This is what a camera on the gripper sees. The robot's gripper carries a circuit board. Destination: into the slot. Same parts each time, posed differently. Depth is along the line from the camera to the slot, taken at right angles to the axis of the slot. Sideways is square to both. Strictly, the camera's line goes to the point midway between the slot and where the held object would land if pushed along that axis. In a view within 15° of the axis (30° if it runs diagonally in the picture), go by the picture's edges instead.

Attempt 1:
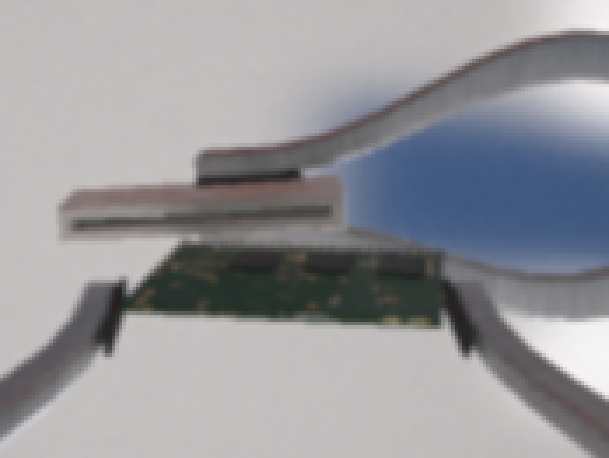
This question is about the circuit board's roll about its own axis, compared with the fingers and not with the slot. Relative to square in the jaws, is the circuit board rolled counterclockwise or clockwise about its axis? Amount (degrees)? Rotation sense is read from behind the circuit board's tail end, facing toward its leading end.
0°

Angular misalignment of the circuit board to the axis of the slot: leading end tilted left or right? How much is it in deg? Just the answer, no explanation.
right, 9°

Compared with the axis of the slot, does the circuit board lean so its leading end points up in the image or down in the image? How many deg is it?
up, 1°
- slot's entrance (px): (200, 218)
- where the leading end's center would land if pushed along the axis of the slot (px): (310, 243)

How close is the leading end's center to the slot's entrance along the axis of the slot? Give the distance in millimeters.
Hard to tell from nearly end-on: about 0 to 14 mm. A side view would settle it.

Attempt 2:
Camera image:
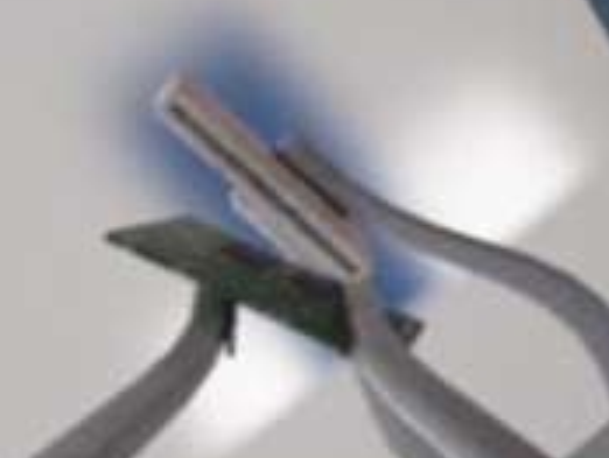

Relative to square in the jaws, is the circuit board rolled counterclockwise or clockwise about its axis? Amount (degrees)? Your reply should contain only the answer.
clockwise, 23°

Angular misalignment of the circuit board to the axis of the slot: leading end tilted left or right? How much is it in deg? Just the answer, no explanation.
right, 13°

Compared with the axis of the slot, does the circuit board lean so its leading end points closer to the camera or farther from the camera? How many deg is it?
farther, 14°
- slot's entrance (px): (266, 190)
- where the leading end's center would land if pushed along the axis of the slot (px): (303, 243)

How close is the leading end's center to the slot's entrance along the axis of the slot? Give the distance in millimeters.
Hard to tell at this size: about 3 to 27 mm. A closer look would help.

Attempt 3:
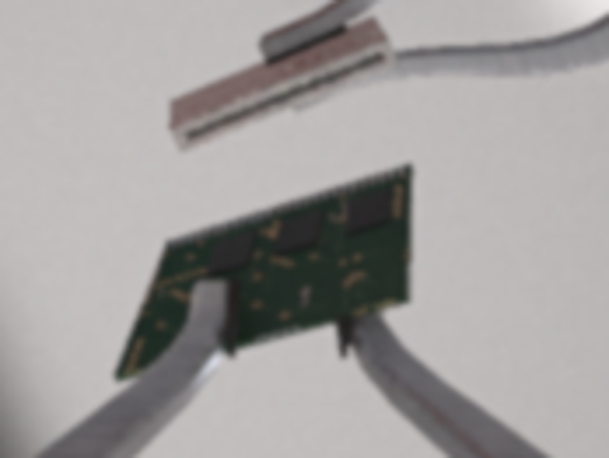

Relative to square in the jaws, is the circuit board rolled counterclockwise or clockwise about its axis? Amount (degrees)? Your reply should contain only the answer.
counterclockwise, 23°

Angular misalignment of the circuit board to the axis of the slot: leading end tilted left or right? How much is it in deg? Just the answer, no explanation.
right, 12°

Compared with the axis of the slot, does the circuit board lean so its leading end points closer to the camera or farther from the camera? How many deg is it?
closer, 2°
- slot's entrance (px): (283, 96)
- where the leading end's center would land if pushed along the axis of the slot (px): (265, 103)

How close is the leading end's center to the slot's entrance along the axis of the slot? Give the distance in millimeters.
Hard to tell at this size: about 45 to 73 mm. A closer look would help.

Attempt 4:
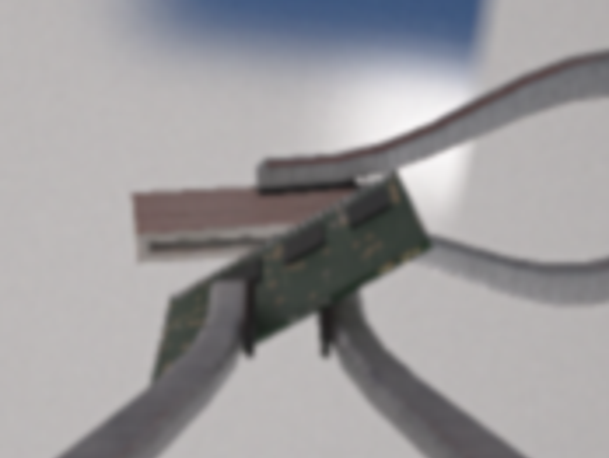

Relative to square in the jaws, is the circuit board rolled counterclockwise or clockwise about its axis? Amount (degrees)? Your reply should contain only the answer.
counterclockwise, 31°

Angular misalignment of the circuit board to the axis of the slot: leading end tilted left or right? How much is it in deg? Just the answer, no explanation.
right, 6°

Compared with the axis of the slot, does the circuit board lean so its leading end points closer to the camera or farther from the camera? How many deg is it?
farther, 9°
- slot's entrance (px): (276, 240)
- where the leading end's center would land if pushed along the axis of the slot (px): (276, 218)
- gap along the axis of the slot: 9.3 mm

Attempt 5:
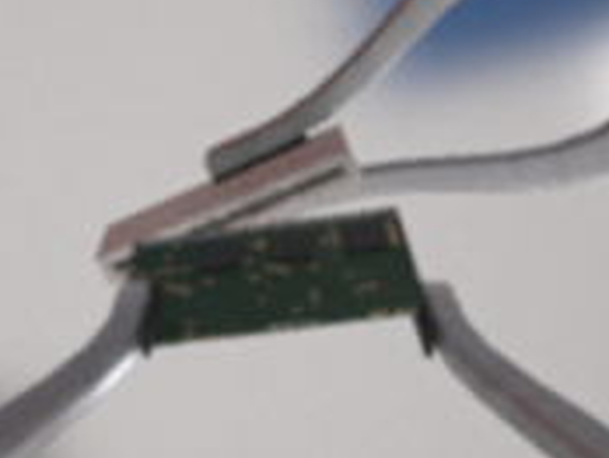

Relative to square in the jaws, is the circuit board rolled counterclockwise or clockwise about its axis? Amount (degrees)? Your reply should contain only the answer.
counterclockwise, 8°

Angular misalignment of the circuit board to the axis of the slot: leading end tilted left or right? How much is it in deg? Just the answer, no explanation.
0°

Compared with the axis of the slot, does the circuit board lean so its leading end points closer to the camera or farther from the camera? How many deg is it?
closer, 2°
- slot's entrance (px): (226, 219)
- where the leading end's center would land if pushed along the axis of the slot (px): (264, 208)
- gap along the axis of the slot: 12.0 mm

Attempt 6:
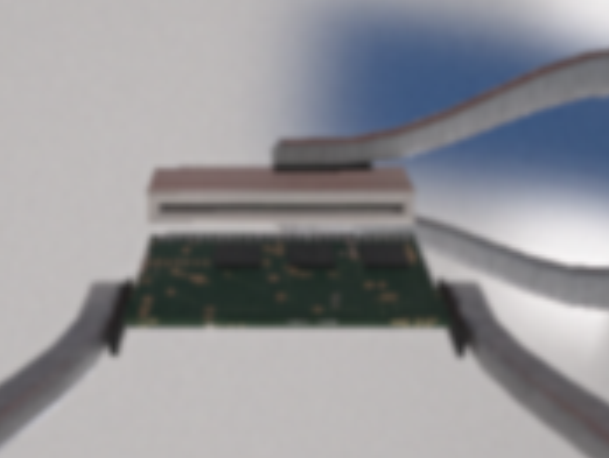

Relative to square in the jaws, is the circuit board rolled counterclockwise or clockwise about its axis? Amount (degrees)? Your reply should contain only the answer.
0°

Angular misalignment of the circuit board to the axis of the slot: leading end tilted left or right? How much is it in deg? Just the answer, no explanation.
0°

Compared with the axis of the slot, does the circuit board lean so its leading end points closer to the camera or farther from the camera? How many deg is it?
0°
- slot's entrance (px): (281, 207)
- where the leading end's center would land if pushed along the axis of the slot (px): (281, 207)

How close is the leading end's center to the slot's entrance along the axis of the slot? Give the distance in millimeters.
Hard to tell at this size: about 6 to 32 mm. A closer look would help.

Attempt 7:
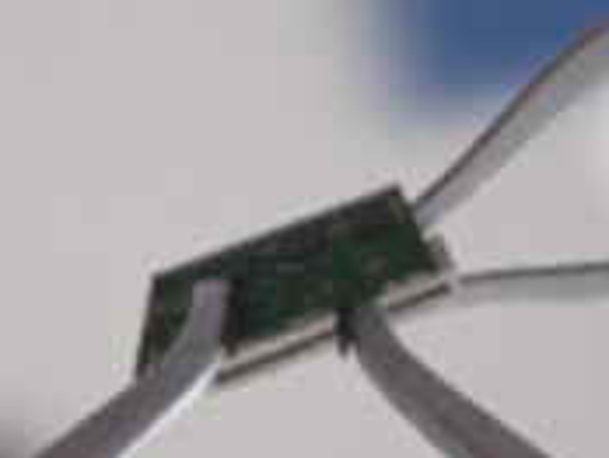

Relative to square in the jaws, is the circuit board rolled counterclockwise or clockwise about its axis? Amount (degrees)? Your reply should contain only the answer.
counterclockwise, 21°

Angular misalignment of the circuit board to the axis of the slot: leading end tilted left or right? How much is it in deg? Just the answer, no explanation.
left, 1°

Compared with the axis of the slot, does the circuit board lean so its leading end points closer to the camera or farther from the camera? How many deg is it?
closer, 2°
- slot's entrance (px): (330, 334)
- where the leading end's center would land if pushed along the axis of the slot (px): (274, 230)
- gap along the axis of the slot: 0.5 mm

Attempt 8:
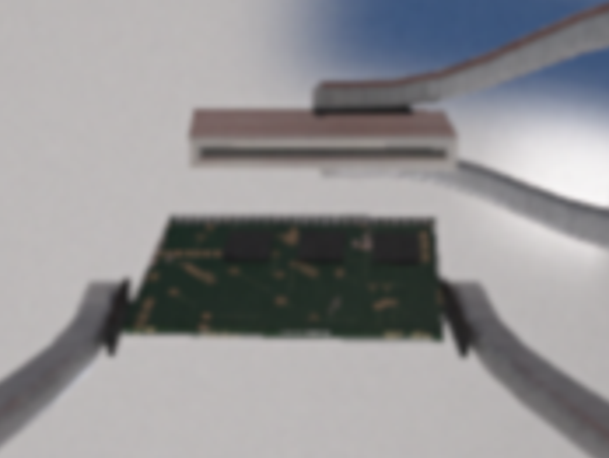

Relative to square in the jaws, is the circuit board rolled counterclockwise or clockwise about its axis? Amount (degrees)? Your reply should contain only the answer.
counterclockwise, 2°

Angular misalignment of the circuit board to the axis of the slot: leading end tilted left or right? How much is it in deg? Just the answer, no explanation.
right, 6°

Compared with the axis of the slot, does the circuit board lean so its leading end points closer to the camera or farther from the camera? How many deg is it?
closer, 2°
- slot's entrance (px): (324, 152)
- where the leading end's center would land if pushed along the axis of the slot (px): (298, 179)
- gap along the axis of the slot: 23.9 mm
